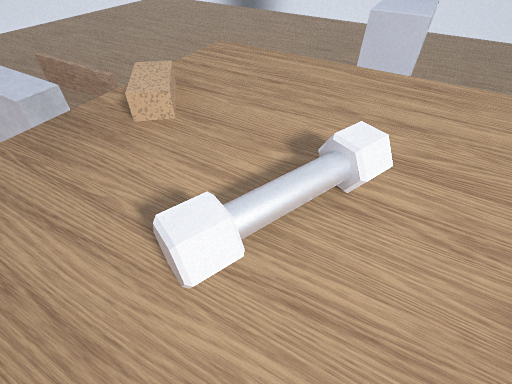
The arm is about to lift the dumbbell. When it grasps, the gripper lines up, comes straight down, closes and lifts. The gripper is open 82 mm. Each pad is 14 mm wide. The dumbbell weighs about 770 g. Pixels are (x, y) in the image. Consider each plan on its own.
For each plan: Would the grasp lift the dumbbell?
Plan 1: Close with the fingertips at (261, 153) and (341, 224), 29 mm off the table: No
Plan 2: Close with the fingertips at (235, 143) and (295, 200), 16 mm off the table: No
